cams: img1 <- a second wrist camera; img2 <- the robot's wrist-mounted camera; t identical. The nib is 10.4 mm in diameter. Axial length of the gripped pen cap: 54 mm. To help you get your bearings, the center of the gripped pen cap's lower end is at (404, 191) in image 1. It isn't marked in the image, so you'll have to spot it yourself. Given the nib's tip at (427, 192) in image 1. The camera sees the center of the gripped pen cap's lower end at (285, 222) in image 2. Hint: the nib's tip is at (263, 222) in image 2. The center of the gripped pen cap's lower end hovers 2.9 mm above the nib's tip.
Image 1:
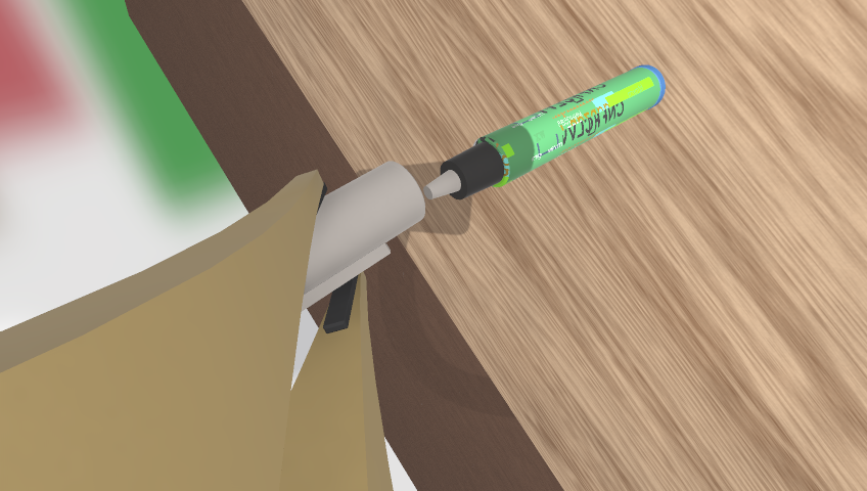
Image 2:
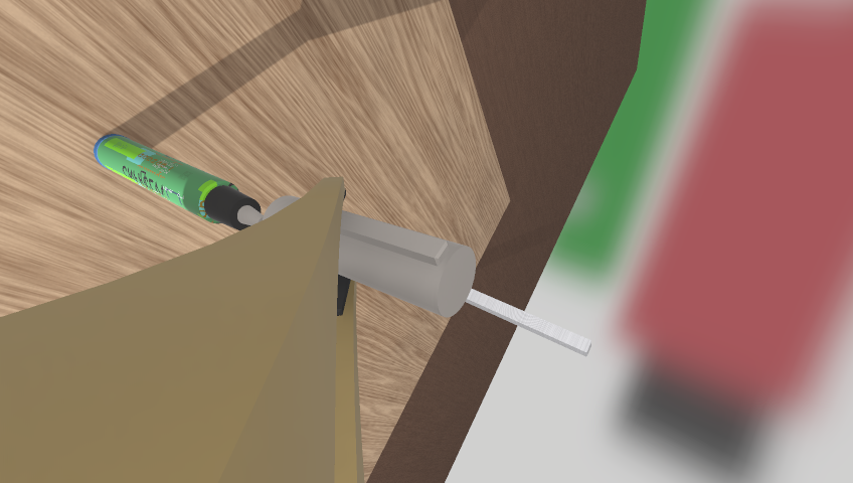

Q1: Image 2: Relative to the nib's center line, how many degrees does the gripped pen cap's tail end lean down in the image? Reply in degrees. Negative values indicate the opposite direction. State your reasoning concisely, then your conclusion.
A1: Leading end at (285, 222)
50 mm back along its center line: (442, 276)
If it were straight, that would be at (441, 294)
The difference has a component of 15.8 px up in the image
At about 4.84 px/mm, that's 15.8 / 4.84 = 3.3 mm
Its tail end leans asin(3.3 / 50) = 4° that way, so its leading end points down in the image
Answer: -4

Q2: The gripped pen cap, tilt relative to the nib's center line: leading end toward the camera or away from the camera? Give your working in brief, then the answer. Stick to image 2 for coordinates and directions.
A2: Leading end at (285, 222)
50 mm back along its center line: (442, 276)
If it were straight, that would be at (441, 294)
The difference has a component of 6.1 px toward the camera
At about 1.97 px/mm, that's 6.1 / 1.97 = 3.1 mm
Its tail end leans asin(3.1 / 50) = 4° that way, so its leading end points away from the camera
Answer: away

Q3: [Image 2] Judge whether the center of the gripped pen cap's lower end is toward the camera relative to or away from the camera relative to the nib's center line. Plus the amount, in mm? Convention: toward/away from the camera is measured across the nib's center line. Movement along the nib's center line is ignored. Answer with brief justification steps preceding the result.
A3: Image 2: leading end at (285, 222), nib at (263, 222)
Image 1: leading end at (404, 191), nib at (427, 192)
Let g be the gap along the axis, d the offset away from image 2's camera, and s the offset downward in image 2
s ≈ -2.5 mm
In image 2 it looks 4.9 mm out along the axis: 0.65 g + 0.76 d + 0.01 s = 4.9
In image 1 it looks -2.7 mm across the axis (down is positive): -0.91 d - 0.41 s = -2.7
Solving: g = 2.8 mm, d = 4.1 mm
Answer: away, 4.1 mm

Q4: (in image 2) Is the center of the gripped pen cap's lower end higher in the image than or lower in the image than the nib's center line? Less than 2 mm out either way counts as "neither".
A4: higher

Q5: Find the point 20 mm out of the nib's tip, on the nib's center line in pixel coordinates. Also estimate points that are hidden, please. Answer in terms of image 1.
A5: (349, 231)

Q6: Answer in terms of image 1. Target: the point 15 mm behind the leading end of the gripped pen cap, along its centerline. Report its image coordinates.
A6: (348, 224)

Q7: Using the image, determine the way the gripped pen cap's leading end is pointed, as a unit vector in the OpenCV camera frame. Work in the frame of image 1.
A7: [0.75, -0.51, 0.43]

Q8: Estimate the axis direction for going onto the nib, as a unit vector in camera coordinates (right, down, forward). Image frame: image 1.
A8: [0.77, -0.43, 0.47]

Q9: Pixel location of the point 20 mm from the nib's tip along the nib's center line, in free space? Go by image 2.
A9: (316, 248)

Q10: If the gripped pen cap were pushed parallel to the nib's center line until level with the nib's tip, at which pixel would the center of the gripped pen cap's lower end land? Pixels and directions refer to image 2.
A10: (278, 219)

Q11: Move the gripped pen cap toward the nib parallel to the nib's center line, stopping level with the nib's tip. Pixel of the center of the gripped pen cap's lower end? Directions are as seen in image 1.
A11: (414, 186)

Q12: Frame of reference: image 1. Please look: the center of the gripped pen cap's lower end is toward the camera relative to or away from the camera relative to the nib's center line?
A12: away

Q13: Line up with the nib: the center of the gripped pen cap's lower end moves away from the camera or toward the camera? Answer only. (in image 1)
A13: toward
